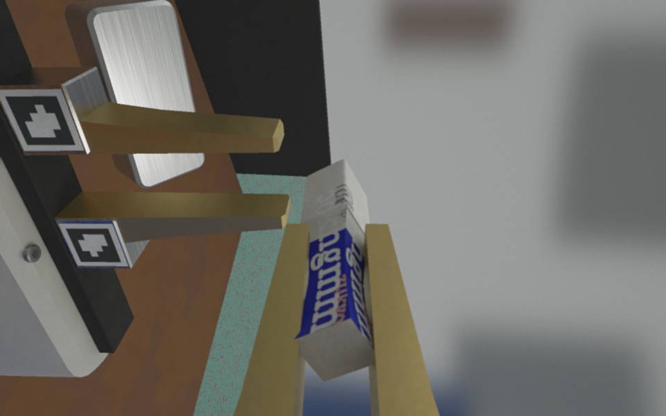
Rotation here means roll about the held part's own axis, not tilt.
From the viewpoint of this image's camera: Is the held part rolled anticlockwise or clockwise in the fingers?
Anticlockwise
